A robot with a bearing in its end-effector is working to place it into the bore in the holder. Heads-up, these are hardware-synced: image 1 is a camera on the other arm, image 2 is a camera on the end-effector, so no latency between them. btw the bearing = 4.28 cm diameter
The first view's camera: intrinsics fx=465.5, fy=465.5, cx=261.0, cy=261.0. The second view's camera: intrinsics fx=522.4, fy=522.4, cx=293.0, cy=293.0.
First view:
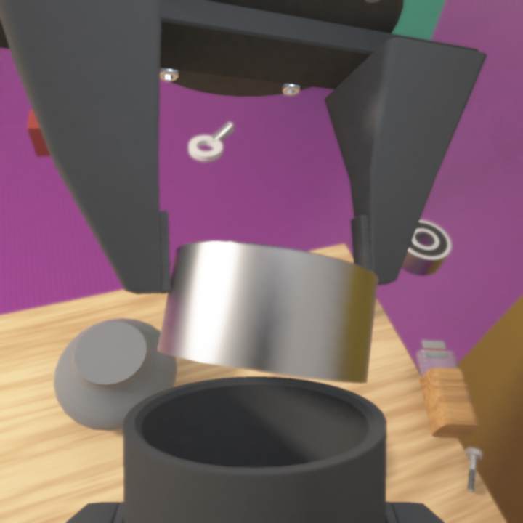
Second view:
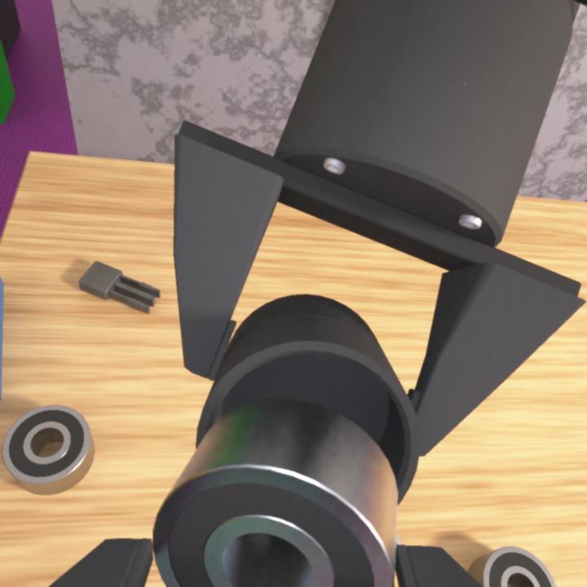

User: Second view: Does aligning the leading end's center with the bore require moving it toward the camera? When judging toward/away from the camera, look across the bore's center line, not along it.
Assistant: yes
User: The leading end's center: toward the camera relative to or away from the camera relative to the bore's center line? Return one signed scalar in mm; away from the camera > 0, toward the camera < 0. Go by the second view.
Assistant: +5
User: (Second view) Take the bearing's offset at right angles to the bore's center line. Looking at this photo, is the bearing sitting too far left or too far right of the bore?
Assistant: It's sitting too far left.
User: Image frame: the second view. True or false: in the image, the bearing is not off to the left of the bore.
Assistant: False
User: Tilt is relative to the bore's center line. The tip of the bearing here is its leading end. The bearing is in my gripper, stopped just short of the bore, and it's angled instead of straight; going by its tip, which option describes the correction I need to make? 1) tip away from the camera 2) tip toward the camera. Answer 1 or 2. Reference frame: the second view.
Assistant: 1
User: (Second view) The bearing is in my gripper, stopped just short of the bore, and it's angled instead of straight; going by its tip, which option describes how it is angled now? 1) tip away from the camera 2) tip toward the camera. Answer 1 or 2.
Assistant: 2
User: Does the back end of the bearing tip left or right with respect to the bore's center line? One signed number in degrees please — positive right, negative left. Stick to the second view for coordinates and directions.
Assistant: -12
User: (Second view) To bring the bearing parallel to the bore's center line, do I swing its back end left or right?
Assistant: right
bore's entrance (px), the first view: [255, 412]
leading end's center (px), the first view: [261, 365]
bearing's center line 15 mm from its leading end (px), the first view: [272, 293]
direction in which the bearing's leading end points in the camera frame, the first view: [-0.15, 0.98, -0.17]
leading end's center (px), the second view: [293, 489]
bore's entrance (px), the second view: [308, 448]
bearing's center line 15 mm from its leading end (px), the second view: [275, 544]
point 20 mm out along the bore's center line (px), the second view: [311, 502]
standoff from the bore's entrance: 8 mm
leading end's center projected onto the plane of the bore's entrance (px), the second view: [293, 469]
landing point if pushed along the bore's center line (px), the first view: [261, 402]
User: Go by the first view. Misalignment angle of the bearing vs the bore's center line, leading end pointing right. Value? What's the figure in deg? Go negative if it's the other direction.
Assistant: -8
